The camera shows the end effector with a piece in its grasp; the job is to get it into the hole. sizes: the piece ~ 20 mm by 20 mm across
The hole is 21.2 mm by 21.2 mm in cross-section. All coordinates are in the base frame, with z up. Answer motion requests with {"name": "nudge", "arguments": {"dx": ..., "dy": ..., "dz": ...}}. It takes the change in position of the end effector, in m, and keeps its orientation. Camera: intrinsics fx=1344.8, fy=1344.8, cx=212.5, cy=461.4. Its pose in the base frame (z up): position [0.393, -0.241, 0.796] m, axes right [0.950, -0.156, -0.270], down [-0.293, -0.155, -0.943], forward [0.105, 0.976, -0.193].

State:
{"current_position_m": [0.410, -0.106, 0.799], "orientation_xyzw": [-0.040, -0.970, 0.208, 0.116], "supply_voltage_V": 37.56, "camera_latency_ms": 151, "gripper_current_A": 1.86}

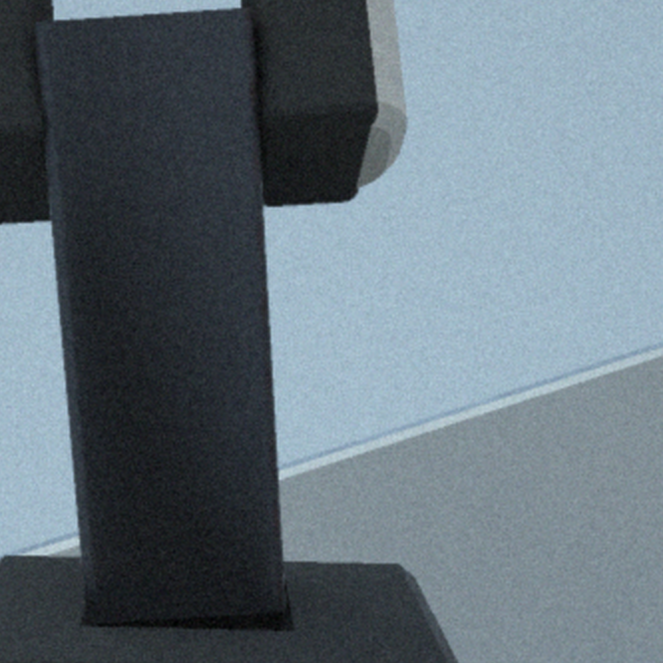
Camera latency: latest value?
151 ms
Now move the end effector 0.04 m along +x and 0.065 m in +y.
{"name": "nudge", "arguments": {"dx": 0.040, "dy": 0.065, "dz": 0.000}}
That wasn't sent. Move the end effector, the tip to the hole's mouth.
{"name": "nudge", "arguments": {"dx": 0.000, "dy": 0.000, "dz": -0.001}}
